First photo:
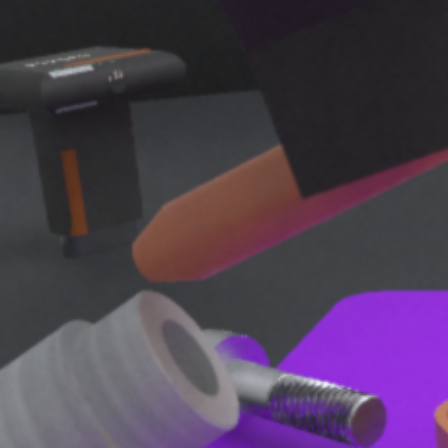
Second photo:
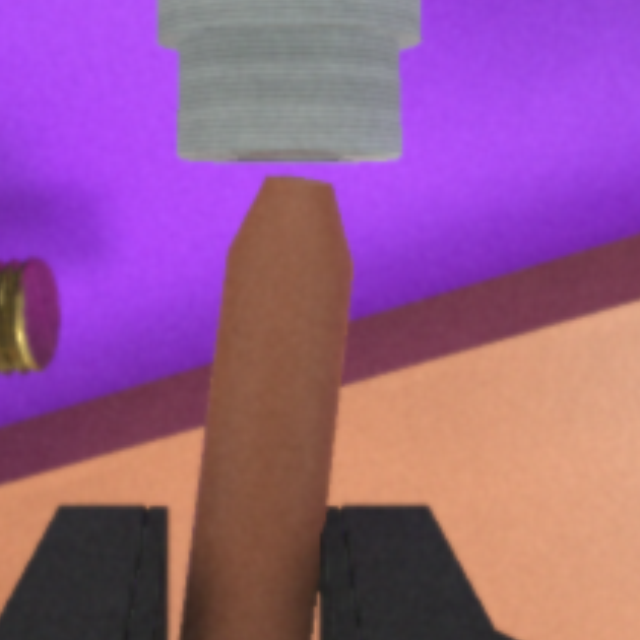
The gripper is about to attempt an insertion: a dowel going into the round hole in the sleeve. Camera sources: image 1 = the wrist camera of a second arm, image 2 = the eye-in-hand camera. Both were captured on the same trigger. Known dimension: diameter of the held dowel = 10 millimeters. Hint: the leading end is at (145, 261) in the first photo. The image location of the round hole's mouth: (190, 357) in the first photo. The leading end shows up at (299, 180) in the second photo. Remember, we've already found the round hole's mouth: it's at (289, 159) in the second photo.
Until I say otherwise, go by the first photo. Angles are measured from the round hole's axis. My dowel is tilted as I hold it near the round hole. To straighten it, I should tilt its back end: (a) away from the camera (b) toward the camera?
a

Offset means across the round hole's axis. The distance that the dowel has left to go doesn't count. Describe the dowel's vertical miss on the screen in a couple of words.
Too far up

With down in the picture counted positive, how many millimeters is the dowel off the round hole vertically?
-12.6 mm

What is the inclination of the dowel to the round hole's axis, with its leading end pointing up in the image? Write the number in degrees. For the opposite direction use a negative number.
8

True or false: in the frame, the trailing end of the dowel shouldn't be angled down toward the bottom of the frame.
True
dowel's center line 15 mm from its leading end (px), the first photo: (249, 209)
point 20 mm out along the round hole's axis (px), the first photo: (323, 268)
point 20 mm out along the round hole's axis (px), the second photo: (291, 401)
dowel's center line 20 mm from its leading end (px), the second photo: (268, 445)
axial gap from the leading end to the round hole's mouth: 2.1 mm
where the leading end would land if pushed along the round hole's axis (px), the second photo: (299, 152)
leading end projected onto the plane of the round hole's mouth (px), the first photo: (131, 271)
